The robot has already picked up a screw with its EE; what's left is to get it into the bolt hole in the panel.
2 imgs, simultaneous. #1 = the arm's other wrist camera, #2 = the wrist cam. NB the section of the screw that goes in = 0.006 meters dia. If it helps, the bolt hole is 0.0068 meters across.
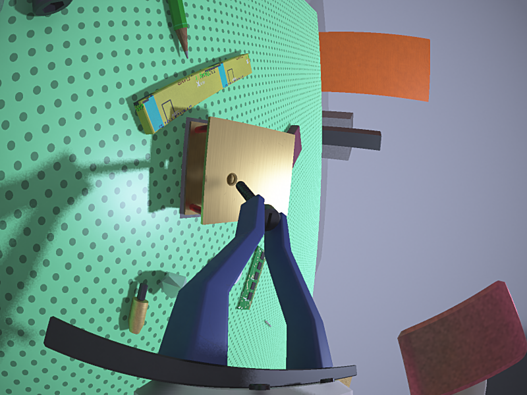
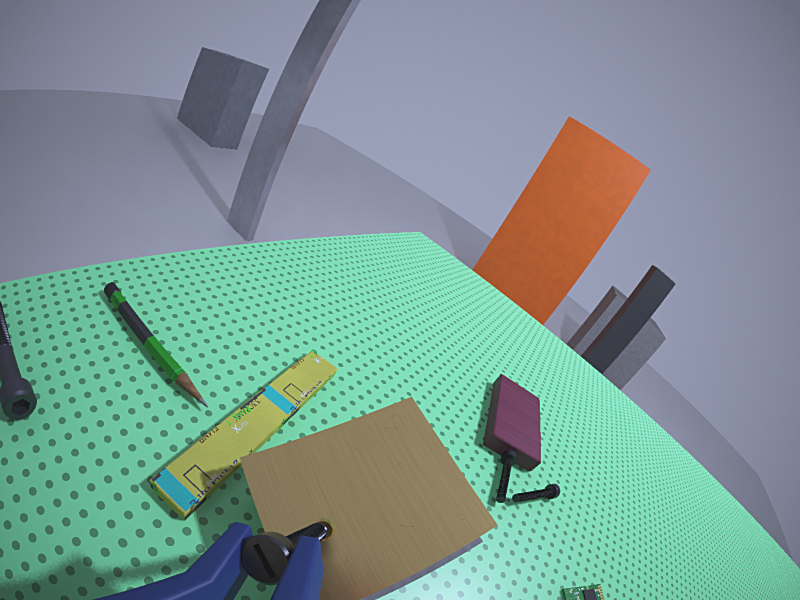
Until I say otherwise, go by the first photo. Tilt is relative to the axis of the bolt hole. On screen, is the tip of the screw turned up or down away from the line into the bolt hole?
up
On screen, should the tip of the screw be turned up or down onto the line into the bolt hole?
down
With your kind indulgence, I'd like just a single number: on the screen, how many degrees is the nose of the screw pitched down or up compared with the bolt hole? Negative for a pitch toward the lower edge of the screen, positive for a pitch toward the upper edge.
+16.5°
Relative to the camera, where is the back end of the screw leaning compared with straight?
Toward the camera
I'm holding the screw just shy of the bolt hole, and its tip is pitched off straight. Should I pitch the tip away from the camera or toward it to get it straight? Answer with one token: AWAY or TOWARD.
TOWARD
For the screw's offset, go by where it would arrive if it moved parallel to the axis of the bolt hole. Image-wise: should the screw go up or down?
Up
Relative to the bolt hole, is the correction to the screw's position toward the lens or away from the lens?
Away from the lens
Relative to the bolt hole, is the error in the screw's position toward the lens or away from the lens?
Toward the lens
